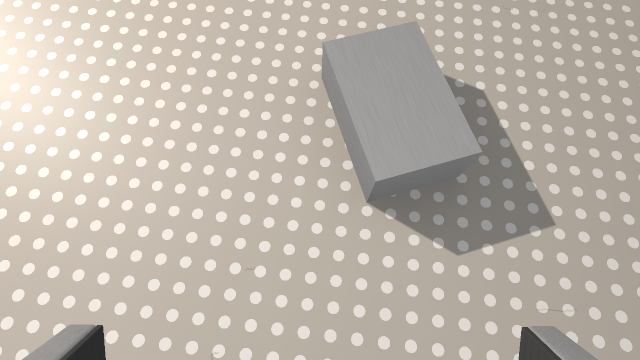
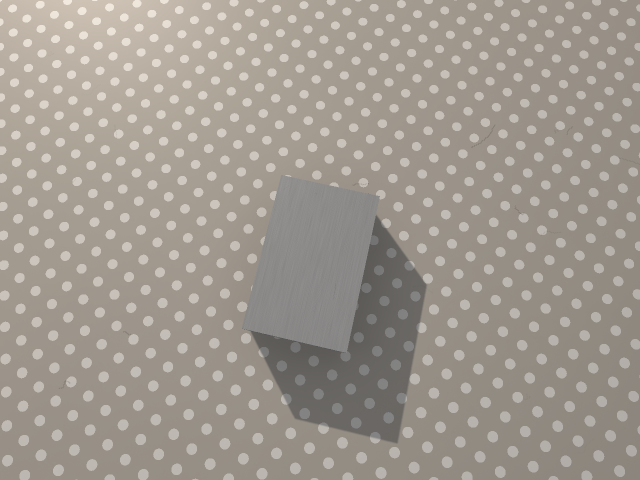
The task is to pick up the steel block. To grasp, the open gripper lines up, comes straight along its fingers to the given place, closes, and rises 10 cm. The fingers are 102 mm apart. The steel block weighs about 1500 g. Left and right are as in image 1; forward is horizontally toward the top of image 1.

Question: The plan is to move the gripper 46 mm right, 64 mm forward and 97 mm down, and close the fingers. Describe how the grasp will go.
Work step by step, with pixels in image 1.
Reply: Open fingertips: (304, 216) and (488, 217)
Their height above the table: 12 mm
Way in: clear.
Between the pads: nothing. They close 6 mm to the side of it.
Answer: The fingers miss it, and close on air.

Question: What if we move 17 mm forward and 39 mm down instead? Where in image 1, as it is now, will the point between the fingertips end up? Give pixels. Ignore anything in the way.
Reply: (313, 299)

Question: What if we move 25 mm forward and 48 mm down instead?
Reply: (314, 279)
